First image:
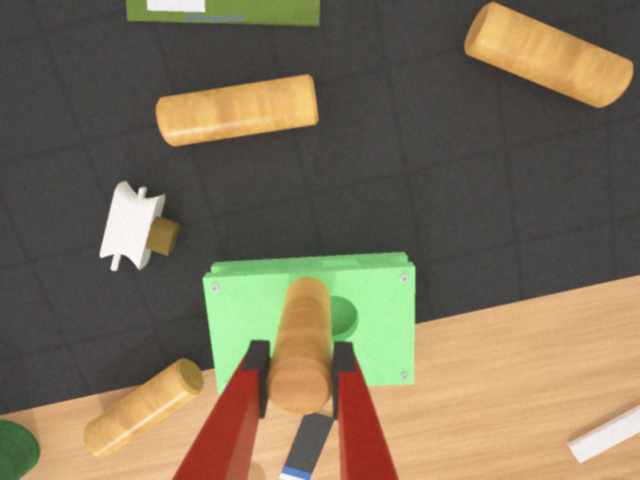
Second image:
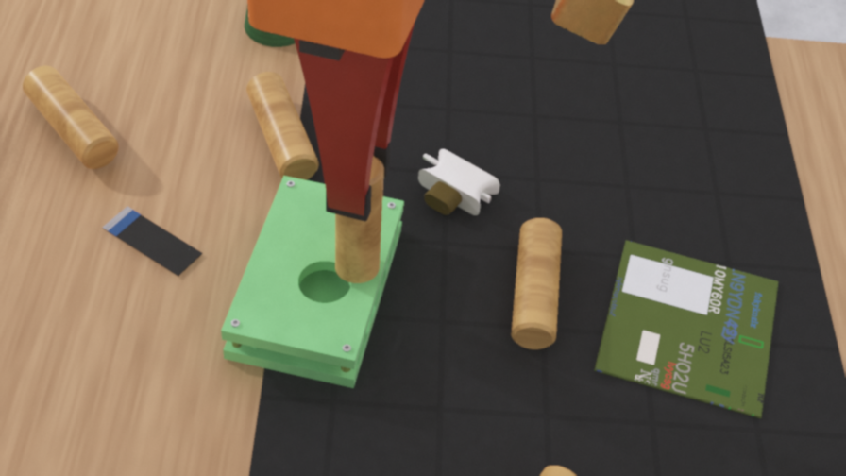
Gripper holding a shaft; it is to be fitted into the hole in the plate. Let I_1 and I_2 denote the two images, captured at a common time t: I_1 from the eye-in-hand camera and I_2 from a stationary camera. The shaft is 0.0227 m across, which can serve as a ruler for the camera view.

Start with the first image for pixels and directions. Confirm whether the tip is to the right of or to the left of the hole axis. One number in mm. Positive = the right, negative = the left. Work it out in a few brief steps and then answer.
Tip at [307, 296], hole at [333, 319]
Gap along the axis ≈ 0.7 mm
Pushed straight in, it lands at [307, 296]
Its miss has a component of 24.1 px to the left
Scale that way ≈ 1.96 px/mm
Offset = 24.1 / 1.96 = 12.3 mm
Final answer: -12.3
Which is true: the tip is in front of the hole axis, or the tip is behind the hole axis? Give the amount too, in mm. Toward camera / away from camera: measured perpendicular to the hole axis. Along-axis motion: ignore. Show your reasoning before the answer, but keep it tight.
The first image: tip at [307, 296], hole at [333, 319]
The second image: tip at [357, 268], hole at [324, 281]
Let g be the gap along the axis, d the offset away from the first image's camera, and s the offset to the right in the first image
s ≈ -12.3 mm
In the first image it looks -12.6 mm out along the axis: 0.45 g + 0.89 d + 0.06 s = -12.6
In the second image it looks 7.0 mm out along the axis: 0.61 g + 0.21 d - 0.77 s = 7.0
Solving: g = 0.7 mm, d = -13.7 mm
Final answer: 13.7 mm in front
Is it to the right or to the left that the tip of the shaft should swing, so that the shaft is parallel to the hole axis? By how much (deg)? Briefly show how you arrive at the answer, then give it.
Tip at [307, 296]
50 mm back along its center line: [302, 351]
If it were straight, that would be at [306, 348]
The difference has a component of 3.8 px to the left
At about 2.59 px/mm, that's 3.8 / 2.59 = 1.5 mm
Its back end leans asin(1.5 / 50) = 2° that way, so its tip points to the right
Final answer: 2 degrees left
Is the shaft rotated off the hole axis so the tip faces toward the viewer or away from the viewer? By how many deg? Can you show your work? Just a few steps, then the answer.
Tip at [307, 296]
50 mm back along its center line: [302, 351]
If it were straight, that would be at [306, 348]
The difference has a component of 2.8 px away from the viewer
At about 2.31 px/mm, that's 2.8 / 2.31 = 1.2 mm
Its back end leans asin(1.2 / 50) = 1° that way, so its tip points toward the viewer
Final answer: 1 degree toward
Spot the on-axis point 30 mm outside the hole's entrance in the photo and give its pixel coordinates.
[336, 350]
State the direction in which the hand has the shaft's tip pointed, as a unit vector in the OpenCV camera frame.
[0.01, -0.29, 0.96]
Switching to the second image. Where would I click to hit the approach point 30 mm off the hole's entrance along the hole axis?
[325, 244]
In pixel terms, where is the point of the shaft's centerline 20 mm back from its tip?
[357, 242]
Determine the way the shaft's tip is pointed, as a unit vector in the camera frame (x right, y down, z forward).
[-0.06, 0.66, 0.75]
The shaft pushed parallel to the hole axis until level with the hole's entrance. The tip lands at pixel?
[357, 269]
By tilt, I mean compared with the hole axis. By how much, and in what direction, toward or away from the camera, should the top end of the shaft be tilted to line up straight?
2° toward the camera
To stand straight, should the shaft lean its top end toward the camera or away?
toward
